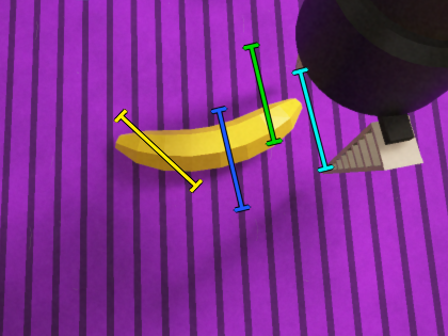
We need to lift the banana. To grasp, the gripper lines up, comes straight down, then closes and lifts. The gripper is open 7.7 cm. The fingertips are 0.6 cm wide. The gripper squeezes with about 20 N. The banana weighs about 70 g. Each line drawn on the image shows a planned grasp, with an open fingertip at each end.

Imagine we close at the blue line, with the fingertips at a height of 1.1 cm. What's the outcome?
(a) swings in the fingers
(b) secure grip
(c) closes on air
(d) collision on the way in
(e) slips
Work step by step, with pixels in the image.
Open fingertips: [218, 110] and [242, 208]
Way in: clear.
The fingers overlap it by 1.7 cm from their tips.
Width at the pads: 3.1 cm
Once gripped, the pads press on it head-on.
Weight: about 70 g
Center of mass: [214, 140], 1.0 cm horizontally from the middle of where it's gripped
The pads can hold that.
Answer: b
